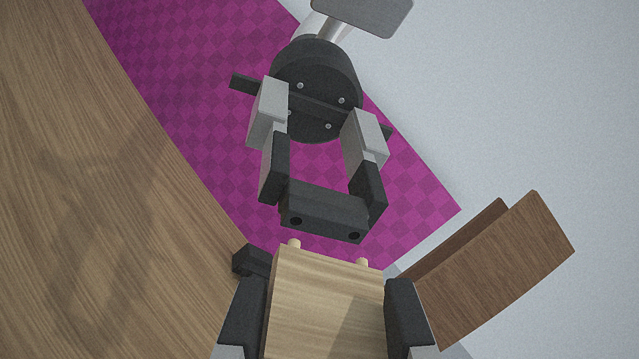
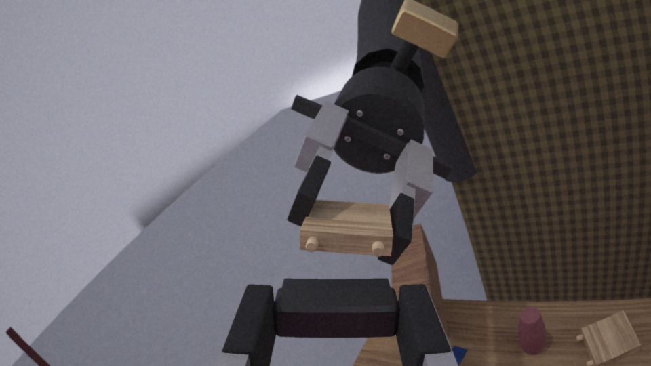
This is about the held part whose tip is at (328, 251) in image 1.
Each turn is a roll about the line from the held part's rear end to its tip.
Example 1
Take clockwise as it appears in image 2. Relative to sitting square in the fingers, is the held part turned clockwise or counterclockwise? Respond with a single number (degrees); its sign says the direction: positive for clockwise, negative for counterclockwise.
-22
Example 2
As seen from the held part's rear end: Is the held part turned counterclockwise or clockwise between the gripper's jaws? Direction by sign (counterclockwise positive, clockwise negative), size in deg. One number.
-22
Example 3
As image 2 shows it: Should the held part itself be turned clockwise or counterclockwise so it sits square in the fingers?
clockwise
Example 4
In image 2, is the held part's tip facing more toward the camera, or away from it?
toward
